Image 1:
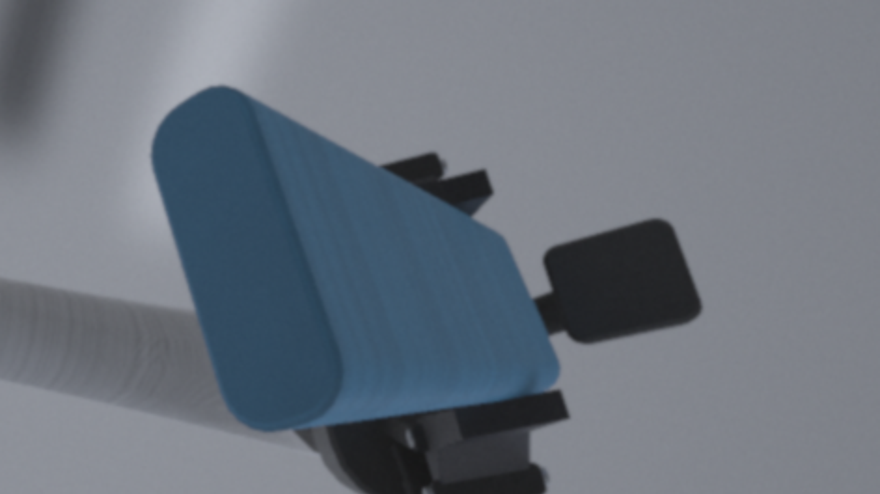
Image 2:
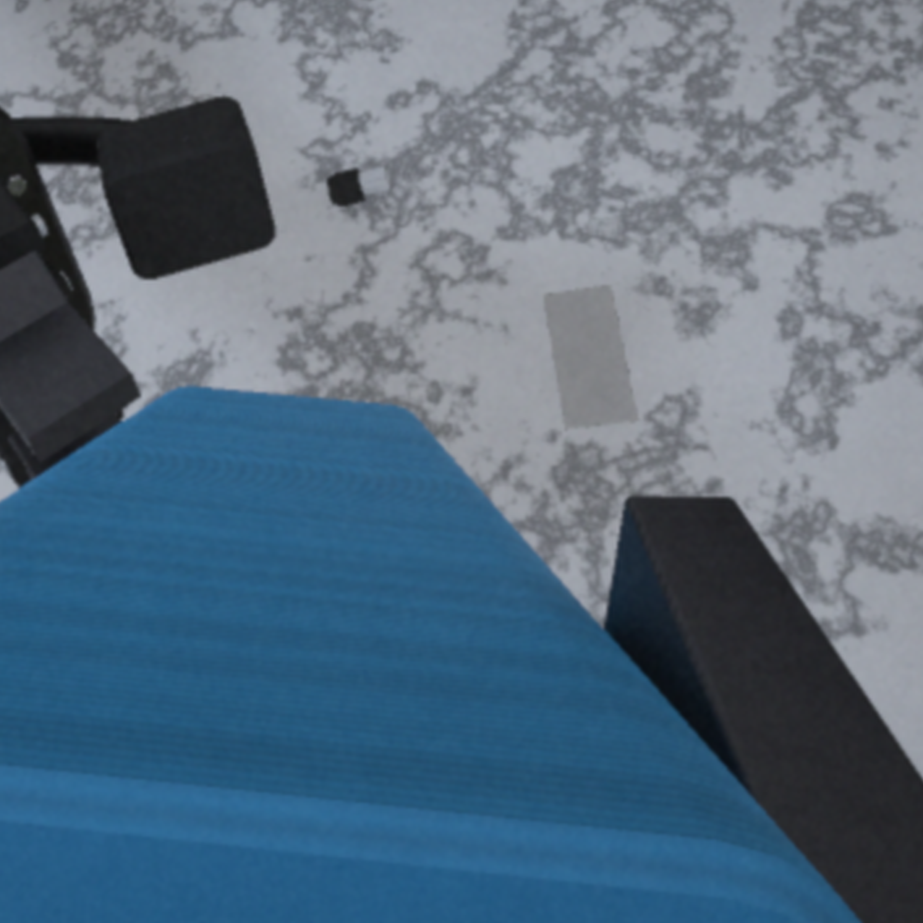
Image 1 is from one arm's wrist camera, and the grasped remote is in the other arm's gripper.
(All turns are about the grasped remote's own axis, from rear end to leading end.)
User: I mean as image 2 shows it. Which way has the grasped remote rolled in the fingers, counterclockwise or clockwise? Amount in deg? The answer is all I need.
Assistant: clockwise, 4.4°

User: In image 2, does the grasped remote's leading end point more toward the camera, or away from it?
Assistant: away
